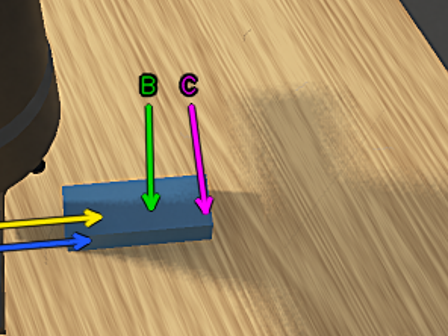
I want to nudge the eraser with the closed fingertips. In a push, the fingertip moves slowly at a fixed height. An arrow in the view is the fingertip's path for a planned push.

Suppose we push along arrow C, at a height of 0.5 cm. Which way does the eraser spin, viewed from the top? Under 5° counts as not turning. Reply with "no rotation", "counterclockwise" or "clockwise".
clockwise

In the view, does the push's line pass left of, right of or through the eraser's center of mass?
Right of it

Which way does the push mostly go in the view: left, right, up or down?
down

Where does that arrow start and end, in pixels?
From (191, 106) to (205, 211)
